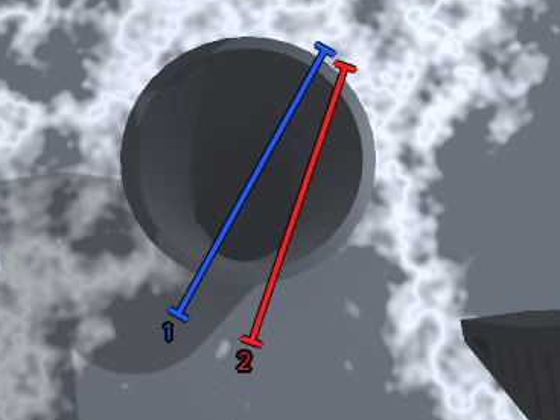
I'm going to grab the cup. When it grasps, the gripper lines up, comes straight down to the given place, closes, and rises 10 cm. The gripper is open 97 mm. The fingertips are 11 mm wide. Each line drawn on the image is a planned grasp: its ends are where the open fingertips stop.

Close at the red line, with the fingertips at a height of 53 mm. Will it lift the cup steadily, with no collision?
Yes
